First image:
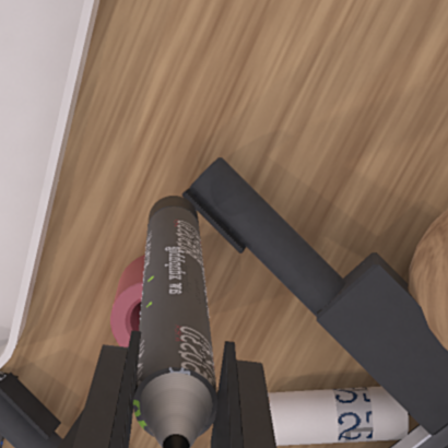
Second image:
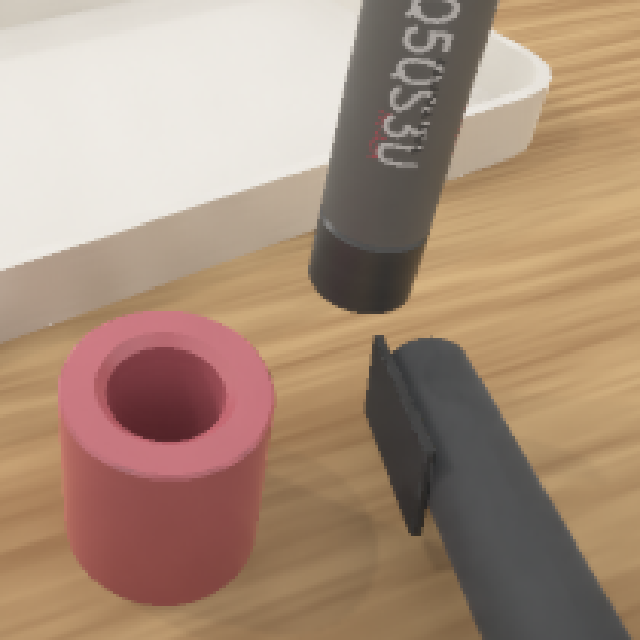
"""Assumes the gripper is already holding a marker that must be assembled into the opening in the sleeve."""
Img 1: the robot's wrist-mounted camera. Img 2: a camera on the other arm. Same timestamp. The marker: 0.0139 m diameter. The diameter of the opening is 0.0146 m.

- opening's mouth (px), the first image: (154, 322)
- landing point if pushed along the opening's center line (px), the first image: (173, 218)

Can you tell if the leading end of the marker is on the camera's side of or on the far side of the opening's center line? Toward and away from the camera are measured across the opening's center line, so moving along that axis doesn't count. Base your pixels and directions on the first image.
camera's side

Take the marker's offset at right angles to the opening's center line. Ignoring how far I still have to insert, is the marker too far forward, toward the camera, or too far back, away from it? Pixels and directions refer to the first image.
It's too far forward.

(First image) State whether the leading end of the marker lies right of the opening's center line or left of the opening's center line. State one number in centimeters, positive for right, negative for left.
0.16

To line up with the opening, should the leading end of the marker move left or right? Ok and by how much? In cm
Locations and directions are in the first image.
0.16 cm left
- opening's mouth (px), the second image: (166, 384)
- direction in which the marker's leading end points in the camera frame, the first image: [0.06, -0.38, 0.92]
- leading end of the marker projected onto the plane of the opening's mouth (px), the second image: (357, 284)
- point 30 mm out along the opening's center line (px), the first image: (148, 366)
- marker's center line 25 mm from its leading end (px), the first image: (173, 246)

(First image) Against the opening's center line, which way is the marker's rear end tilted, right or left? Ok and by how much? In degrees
2° right

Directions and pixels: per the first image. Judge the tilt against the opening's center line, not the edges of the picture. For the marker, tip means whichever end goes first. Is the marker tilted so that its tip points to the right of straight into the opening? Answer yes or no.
no
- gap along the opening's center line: 0.04 cm

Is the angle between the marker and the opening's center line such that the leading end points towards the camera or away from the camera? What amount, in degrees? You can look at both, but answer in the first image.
0°
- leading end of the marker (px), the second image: (358, 282)
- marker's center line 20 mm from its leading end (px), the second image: (387, 164)
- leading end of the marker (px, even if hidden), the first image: (173, 218)
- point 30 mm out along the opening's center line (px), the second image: (175, 183)

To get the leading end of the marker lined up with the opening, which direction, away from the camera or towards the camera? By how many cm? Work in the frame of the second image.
2.32 cm towards

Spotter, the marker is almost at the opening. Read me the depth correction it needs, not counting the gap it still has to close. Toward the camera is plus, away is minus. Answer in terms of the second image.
+23.2 mm
